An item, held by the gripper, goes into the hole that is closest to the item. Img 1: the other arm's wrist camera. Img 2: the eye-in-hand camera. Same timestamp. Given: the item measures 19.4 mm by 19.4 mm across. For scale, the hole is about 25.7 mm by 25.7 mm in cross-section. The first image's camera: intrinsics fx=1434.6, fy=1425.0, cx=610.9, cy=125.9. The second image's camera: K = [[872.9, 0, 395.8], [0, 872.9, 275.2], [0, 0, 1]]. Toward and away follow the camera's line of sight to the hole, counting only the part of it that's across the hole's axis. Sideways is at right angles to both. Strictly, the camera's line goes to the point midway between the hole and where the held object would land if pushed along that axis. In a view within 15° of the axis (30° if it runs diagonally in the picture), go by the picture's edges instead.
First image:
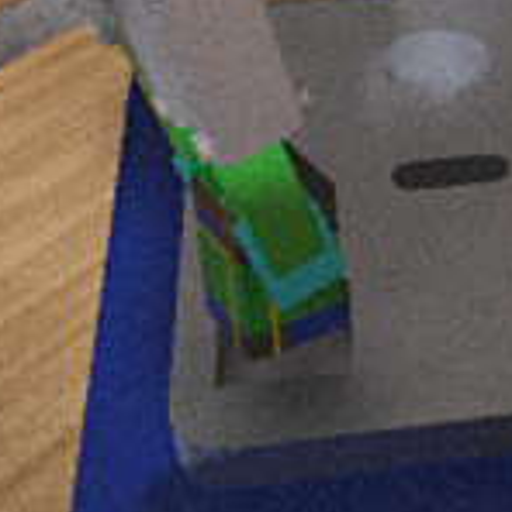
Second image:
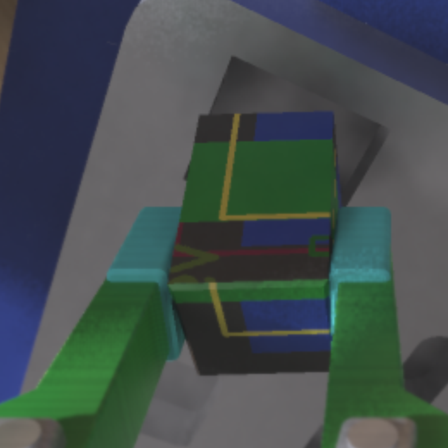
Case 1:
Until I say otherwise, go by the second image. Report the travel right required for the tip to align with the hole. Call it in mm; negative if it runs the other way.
+1

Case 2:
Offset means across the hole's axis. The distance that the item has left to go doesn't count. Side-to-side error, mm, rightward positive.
-1 mm

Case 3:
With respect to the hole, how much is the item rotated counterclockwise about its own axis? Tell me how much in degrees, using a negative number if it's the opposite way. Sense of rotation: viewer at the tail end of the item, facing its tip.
+26

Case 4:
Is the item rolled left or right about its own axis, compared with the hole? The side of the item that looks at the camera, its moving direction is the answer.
left

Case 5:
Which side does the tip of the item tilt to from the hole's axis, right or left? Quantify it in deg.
left, 9 degrees

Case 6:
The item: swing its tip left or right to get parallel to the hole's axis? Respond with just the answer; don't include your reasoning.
right

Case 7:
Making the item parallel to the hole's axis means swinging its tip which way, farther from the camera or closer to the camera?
farther

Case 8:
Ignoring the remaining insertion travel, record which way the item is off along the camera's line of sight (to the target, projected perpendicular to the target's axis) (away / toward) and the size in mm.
Toward, 1 mm

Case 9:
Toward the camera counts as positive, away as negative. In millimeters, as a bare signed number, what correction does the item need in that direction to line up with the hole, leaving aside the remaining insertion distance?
-1
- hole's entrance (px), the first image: [284, 330]
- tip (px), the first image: [276, 322]
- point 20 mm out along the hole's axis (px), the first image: [271, 255]
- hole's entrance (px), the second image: [283, 155]
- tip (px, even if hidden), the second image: [274, 160]
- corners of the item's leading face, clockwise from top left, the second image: [204, 115], [329, 111], [337, 201], [224, 204]
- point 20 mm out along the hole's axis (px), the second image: [255, 238]
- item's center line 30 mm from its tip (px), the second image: [259, 315]
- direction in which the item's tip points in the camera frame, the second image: [-0.03, -0.76, 0.65]
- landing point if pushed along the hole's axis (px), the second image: [279, 147]
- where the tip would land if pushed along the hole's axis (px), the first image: [278, 335]
